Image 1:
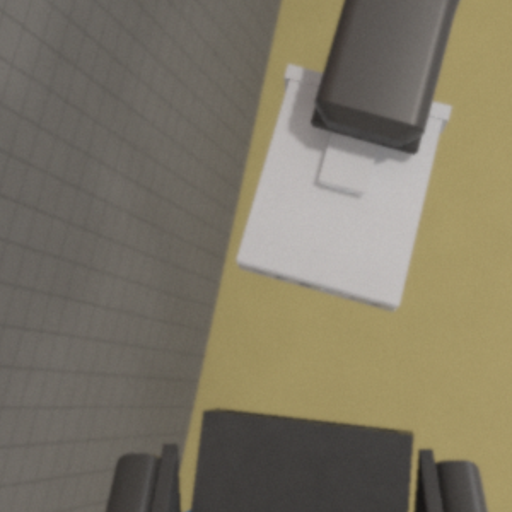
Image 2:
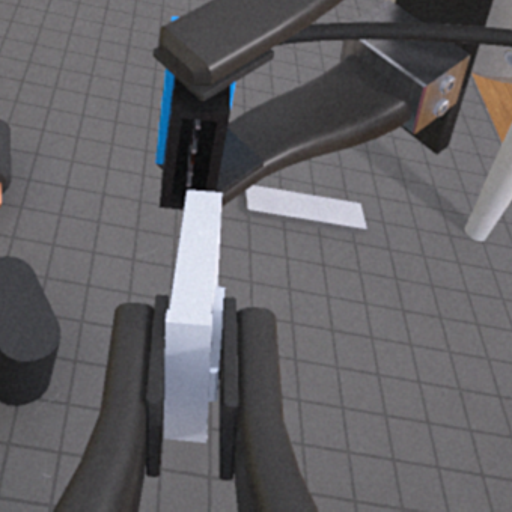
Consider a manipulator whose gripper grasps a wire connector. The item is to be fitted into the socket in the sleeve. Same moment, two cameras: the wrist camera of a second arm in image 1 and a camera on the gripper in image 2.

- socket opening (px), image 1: (310,421)
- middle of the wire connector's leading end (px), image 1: (316,288)
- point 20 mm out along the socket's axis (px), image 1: (325,259)
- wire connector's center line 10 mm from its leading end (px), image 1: (335,213)
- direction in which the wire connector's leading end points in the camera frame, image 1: [-0.27, 0.90, -0.34]
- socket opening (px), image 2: (192,163)
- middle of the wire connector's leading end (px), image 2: (202,241)
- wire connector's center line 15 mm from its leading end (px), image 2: (194,313)
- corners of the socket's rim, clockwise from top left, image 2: (181,118), (217,121), (203,205), (170,201)
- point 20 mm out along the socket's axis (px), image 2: (188,257)
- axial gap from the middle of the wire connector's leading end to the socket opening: 16 mm
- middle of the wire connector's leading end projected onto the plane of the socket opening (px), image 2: (205,167)
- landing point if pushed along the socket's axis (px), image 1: (303,421)
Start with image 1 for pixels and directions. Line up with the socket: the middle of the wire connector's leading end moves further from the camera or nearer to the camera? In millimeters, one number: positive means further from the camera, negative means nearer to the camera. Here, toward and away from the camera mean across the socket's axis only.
+2
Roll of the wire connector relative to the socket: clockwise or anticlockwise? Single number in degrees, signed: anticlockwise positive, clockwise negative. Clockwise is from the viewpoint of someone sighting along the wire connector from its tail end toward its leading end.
+5
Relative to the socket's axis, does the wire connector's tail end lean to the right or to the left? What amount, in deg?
right, 9°
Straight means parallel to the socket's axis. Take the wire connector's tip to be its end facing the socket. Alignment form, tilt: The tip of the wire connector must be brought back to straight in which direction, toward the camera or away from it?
The tip must be brought back 3° away from the camera.
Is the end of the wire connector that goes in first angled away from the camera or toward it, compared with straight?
toward
